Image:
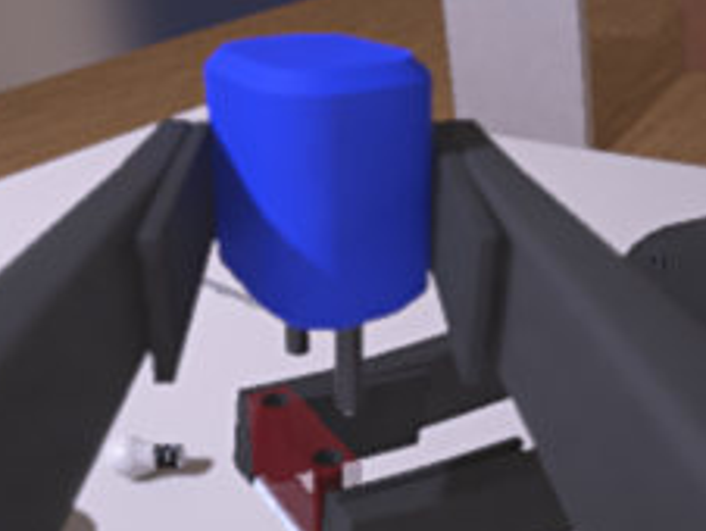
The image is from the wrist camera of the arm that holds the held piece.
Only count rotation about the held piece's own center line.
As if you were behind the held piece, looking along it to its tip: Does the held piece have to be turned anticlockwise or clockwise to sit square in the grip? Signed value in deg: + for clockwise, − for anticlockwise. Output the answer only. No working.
26

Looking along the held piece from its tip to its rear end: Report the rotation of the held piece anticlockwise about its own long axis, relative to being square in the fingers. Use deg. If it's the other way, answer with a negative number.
-26
